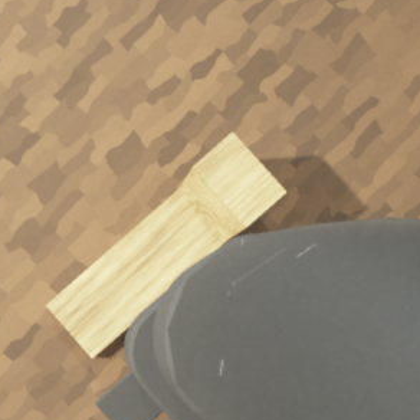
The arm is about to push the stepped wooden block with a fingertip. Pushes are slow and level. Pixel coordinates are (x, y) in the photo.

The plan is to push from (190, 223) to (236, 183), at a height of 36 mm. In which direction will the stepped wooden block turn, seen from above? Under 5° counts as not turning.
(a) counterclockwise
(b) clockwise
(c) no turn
c
